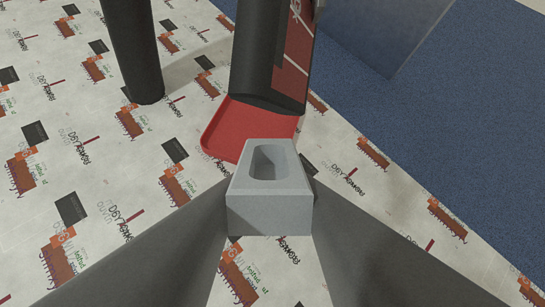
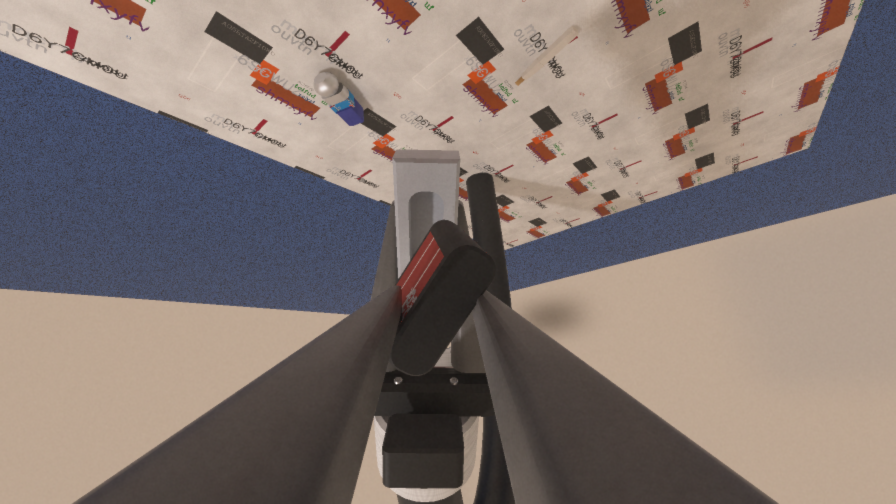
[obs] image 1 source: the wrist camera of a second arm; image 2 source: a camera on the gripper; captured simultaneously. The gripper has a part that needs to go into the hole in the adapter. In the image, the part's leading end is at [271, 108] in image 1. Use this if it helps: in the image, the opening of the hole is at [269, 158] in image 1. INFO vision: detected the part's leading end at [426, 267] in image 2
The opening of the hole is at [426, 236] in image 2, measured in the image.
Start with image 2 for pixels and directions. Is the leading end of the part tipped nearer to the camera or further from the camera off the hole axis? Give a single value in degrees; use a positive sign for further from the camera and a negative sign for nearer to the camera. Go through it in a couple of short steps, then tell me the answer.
If it were straight, the part would be seen about 31° from end-on
It's seen about 17° from end-on
Its back end leans 31 - 17 = 14° nearer to the camera, so its leading end points further from the camera
Answer: 14
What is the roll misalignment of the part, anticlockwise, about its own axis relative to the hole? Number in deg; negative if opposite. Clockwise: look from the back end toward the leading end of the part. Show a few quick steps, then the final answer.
Across its leading end, its midline runs from [400, 307] to [453, 225]
Matched to the hole, that would run from [426, 313] to [425, 217]
So it's rolled about 33° clockwise
Answer: -33
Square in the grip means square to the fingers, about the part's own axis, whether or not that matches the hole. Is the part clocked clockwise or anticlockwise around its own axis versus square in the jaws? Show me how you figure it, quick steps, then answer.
Across its leading end, its midline runs from [400, 307] to [453, 225]
Square in the fingers, that would run from [426, 313] to [426, 217]
So it's rolled about 32° clockwise
Answer: clockwise
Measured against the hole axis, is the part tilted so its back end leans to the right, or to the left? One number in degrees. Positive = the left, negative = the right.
-6
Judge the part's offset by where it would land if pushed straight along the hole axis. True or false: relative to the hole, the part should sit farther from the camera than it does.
False
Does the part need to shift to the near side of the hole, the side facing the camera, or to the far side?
near
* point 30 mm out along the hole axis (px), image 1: [269, 94]
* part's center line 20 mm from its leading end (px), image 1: [277, 61]
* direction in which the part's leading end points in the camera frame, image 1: [-0.13, 0.99, 0.09]
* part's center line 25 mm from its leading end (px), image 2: [432, 286]
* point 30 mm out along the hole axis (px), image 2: [423, 267]
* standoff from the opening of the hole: 24.4 mm
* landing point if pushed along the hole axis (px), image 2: [428, 242]
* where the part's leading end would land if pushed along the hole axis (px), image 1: [271, 160]
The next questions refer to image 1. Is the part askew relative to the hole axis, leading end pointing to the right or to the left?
left
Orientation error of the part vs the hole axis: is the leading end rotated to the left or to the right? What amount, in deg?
7° left
